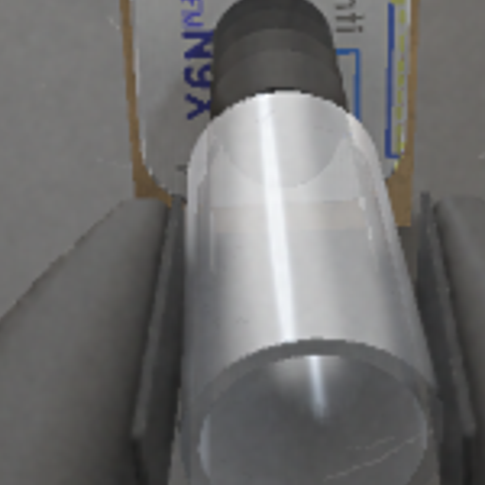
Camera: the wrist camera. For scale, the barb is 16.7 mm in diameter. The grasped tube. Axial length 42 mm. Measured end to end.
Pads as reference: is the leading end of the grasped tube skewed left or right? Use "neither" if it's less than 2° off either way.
Left
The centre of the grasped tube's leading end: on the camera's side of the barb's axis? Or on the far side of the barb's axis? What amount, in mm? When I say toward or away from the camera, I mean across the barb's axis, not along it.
2.1 mm to the camera's side
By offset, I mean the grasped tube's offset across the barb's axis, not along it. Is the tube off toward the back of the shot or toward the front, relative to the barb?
Toward the front
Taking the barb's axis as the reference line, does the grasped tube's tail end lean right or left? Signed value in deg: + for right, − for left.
0
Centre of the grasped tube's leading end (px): [283, 178]
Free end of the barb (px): [281, 138]
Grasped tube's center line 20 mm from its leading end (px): [295, 285]
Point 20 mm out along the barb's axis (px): [290, 227]
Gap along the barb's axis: 13.5 mm
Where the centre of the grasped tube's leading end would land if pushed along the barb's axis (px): [278, 122]
